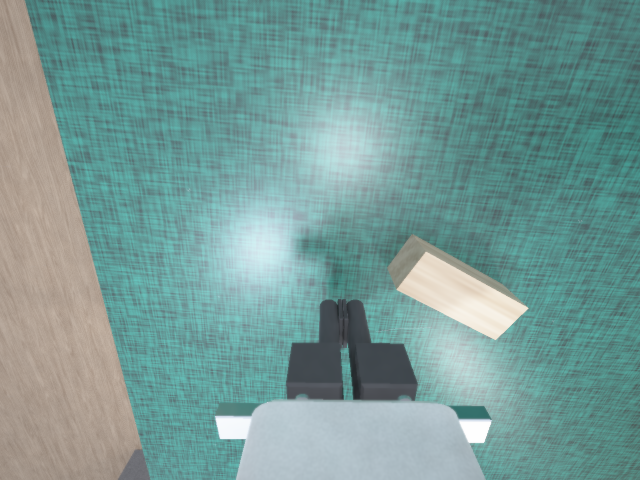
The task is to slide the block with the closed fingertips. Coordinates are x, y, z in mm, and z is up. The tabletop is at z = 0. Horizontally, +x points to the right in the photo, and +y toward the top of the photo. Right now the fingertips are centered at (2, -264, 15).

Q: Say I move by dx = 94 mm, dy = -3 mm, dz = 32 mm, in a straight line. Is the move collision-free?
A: Yes.
